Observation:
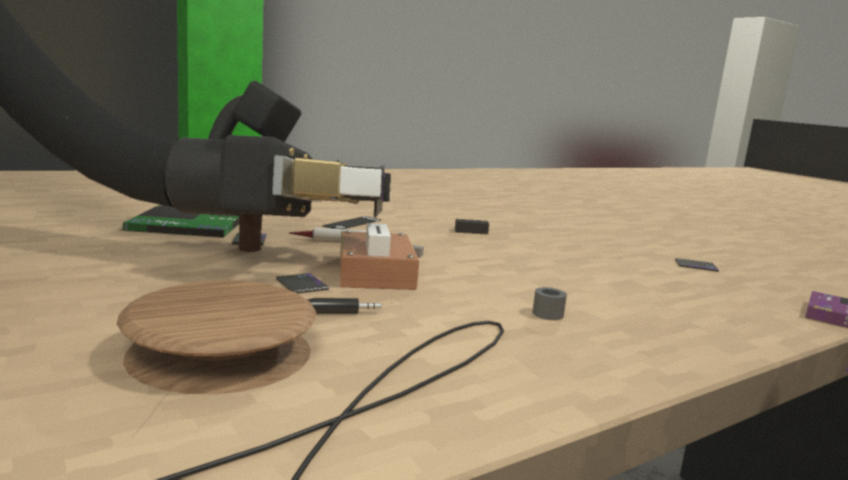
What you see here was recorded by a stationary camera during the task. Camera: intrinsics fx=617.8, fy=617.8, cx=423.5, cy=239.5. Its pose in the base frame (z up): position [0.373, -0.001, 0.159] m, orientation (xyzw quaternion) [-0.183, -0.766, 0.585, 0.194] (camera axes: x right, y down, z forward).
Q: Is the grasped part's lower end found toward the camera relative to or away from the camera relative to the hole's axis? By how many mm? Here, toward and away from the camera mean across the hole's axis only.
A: Can't tell exactly from this view: probably between 10 mm toward and 3 mm away. I'd look again from closer, or from another side.
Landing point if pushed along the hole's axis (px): (376, 229)
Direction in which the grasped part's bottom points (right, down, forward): [-0.07, 0.97, 0.23]
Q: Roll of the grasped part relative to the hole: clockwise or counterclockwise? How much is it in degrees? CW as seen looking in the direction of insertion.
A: 13 degrees clockwise
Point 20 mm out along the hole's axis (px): (380, 200)
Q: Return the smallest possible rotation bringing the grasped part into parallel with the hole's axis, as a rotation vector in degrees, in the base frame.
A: [-1, 0, 0]
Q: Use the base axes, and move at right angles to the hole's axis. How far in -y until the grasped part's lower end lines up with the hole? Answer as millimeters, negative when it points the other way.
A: -1
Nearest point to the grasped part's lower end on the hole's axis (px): (379, 214)
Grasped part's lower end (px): (377, 214)
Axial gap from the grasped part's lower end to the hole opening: 11 mm
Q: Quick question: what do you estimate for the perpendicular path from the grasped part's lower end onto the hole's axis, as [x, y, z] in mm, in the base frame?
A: [-0.6, 1.0, 0.0]
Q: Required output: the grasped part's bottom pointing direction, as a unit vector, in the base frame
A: [0.00, 0.01, -1.00]
